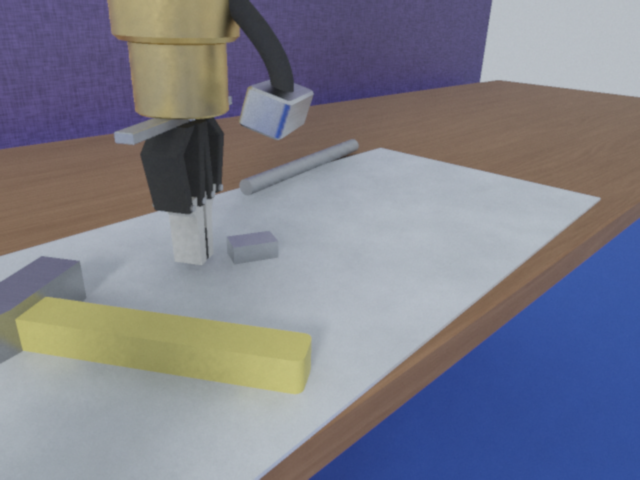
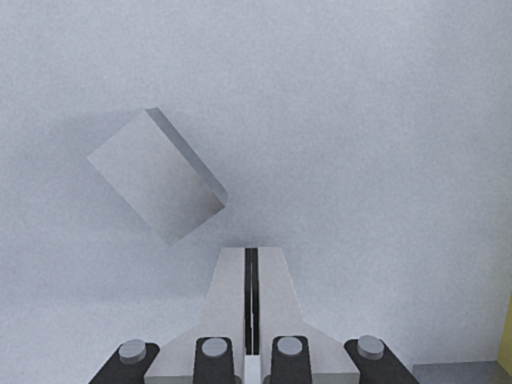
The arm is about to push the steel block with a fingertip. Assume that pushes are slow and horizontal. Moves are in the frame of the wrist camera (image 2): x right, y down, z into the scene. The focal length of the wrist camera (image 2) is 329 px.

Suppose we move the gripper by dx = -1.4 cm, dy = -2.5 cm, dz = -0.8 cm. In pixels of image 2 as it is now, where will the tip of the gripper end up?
(206, 201)

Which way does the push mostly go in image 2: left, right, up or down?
up

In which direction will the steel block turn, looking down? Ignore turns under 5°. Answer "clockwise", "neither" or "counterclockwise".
counterclockwise
